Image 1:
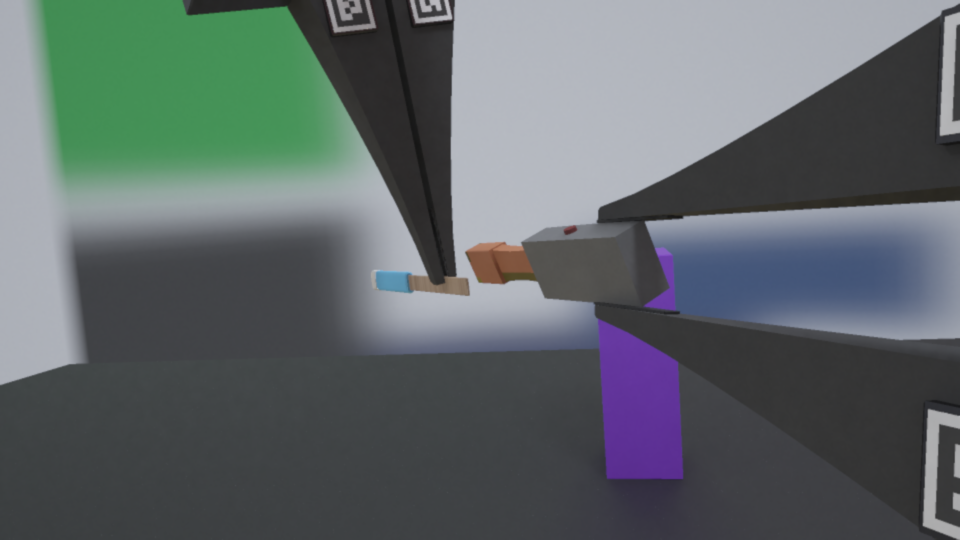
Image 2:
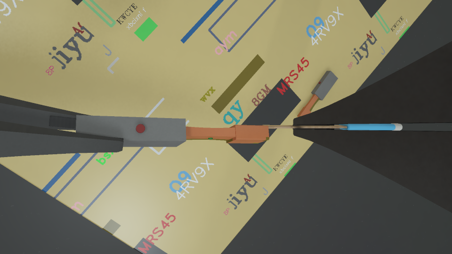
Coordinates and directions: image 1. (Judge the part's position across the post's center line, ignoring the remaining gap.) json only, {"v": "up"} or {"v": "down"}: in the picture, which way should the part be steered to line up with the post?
{"v": "down"}

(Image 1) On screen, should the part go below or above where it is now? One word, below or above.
below

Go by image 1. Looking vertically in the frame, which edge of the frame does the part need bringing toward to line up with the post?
The bottom edge

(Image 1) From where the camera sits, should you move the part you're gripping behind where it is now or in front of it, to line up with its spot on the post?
In front

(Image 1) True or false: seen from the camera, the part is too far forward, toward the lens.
False

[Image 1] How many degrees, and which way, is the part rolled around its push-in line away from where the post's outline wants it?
19° counterclockwise.

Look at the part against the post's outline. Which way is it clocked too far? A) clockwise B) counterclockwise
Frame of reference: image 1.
B

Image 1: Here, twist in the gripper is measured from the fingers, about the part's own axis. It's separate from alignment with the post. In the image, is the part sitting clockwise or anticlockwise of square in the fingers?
anticlockwise

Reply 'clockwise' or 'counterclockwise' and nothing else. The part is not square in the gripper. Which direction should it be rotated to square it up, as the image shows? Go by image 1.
clockwise
